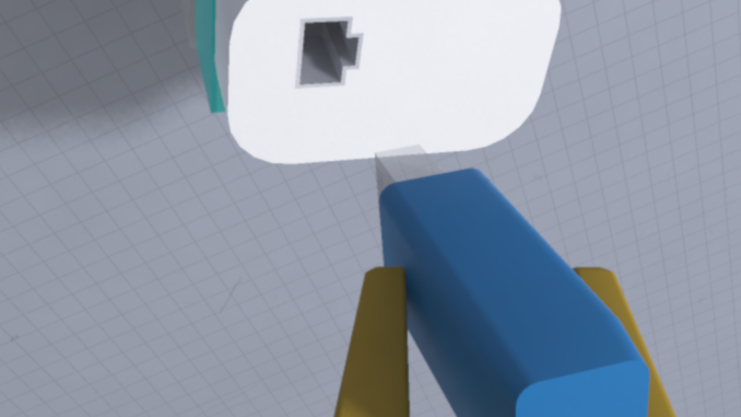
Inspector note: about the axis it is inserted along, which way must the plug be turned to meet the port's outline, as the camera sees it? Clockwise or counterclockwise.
clockwise

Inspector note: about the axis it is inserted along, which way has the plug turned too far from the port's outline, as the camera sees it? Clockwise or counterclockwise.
counterclockwise

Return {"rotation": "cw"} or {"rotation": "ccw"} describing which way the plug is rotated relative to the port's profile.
{"rotation": "ccw"}

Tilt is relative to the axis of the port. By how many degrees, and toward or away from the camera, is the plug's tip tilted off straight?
15 degrees, away from the camera.

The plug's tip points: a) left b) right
a

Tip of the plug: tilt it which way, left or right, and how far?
6° to the right

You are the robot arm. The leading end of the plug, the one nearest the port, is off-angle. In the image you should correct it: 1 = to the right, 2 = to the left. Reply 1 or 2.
1

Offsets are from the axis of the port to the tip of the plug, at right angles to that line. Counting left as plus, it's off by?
-3.1 mm

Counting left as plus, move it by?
3.1 mm

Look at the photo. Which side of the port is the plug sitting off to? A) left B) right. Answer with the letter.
B

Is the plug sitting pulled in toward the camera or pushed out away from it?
Pushed out away from the camera, 2.0 mm.
